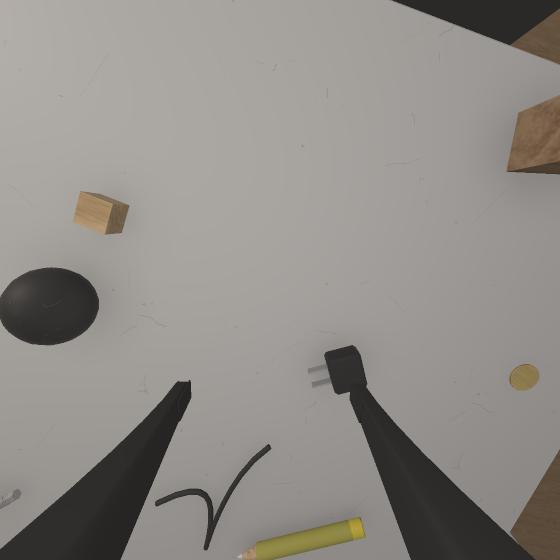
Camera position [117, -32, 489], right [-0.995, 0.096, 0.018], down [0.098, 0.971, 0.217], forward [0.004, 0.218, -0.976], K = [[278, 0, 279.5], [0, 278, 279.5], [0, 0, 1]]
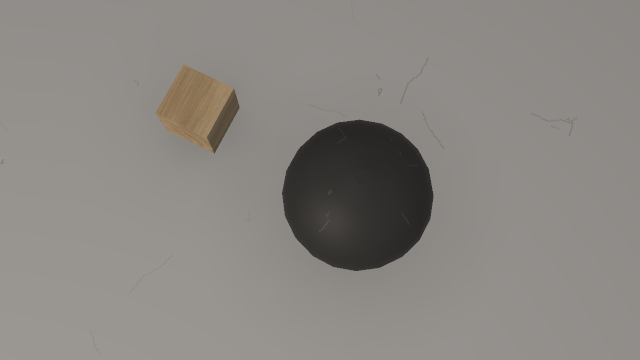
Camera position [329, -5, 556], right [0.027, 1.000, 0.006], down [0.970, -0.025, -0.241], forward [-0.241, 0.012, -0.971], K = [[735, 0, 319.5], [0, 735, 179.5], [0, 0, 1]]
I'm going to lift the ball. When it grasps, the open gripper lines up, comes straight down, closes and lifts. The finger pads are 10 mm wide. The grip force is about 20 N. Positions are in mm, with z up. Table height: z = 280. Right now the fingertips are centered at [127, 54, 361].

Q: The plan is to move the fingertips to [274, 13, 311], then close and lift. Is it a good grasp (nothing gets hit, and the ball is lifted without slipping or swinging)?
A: Yes.

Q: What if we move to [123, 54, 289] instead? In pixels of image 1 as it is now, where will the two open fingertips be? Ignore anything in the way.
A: [224, 331] and [331, 333]
